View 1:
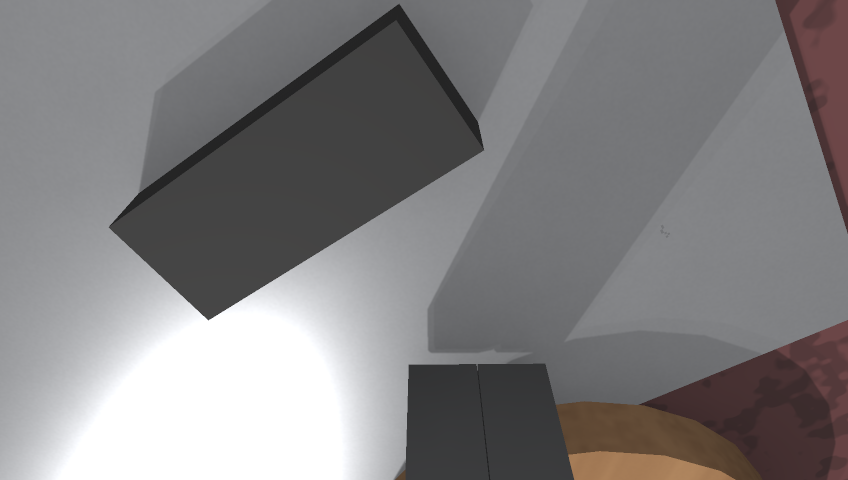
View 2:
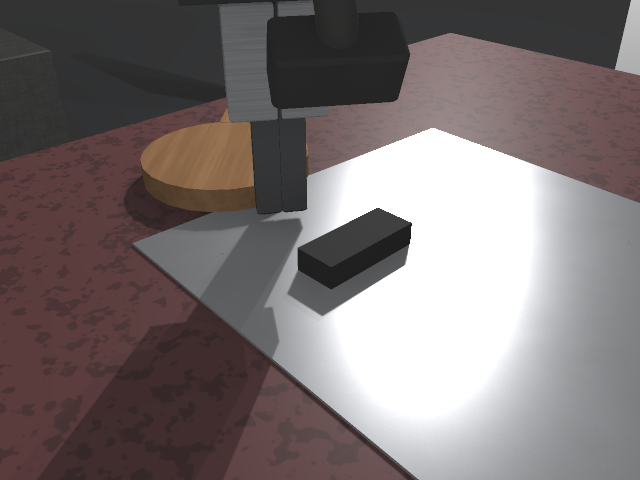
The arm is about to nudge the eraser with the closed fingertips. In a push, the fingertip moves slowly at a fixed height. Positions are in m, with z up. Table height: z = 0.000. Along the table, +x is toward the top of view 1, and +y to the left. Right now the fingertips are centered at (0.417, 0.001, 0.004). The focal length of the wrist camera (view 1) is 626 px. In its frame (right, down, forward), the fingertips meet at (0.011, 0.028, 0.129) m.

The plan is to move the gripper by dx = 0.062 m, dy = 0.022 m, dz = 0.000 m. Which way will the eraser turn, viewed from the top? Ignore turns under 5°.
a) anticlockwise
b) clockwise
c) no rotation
a
